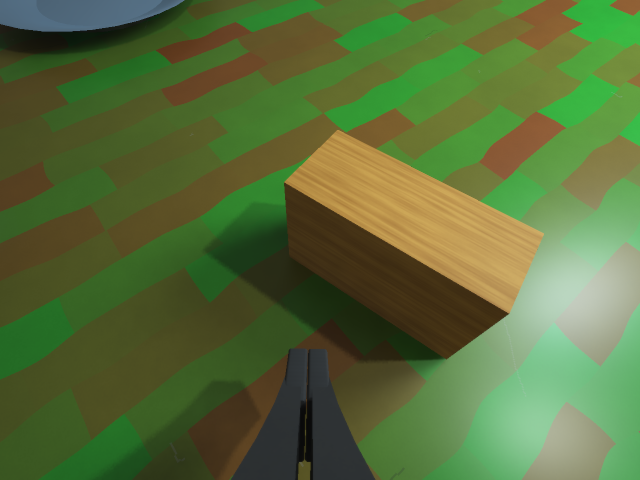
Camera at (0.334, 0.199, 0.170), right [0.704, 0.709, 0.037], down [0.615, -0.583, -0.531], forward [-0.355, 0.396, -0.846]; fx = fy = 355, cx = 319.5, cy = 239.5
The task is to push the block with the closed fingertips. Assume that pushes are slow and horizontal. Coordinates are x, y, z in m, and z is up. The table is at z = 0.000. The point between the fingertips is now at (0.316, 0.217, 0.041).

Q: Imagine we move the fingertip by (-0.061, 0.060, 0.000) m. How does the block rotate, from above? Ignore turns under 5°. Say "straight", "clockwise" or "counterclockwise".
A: clockwise
